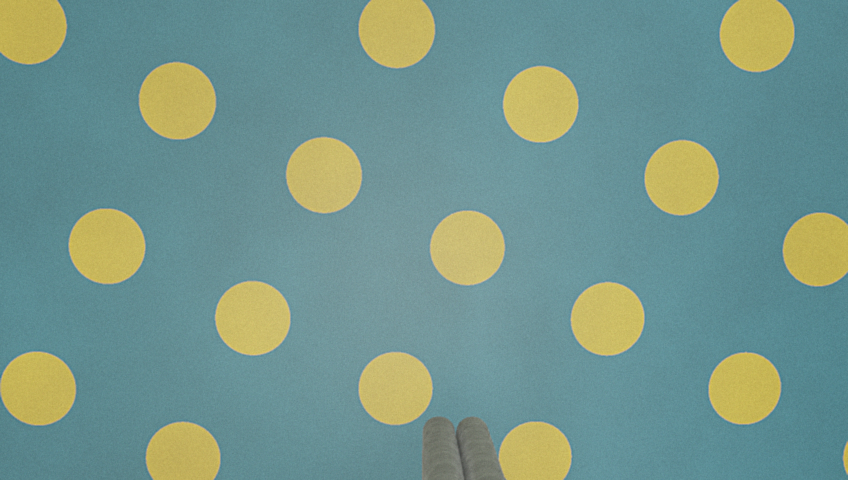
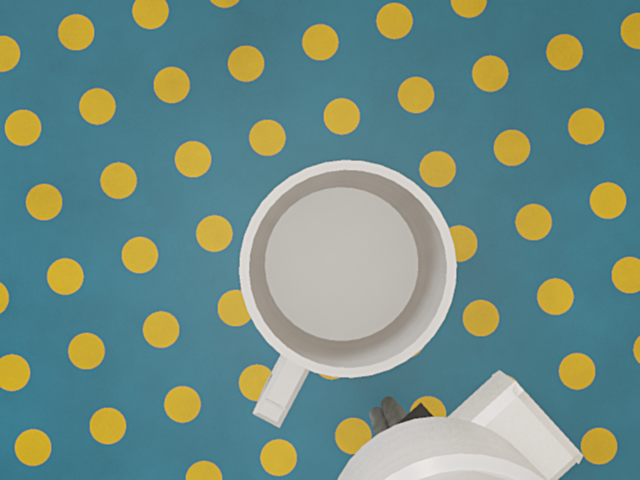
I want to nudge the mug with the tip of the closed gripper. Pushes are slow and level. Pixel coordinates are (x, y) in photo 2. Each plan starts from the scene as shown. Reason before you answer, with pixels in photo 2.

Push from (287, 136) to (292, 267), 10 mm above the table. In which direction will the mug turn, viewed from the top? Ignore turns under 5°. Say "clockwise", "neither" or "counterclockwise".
Center of mass: (337, 277)
Looking along the push, its line passes 21 mm right of the center of mass.
Pushing on the right turns it counterclockwise.
Answer: counterclockwise

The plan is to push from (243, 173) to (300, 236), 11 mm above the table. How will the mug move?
Center of mass: (337, 277)
The line of the push goes through the center of mass.
That leaves almost no lever to turn it.
Answer: It slides along with almost no turn.

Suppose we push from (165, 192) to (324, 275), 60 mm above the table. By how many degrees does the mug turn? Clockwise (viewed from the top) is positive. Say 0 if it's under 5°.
Center of mass: (337, 277)
Looking along the push, its line passes 1 mm right of the center of mass.
That leaves almost no lever to turn it.
Answer: 0
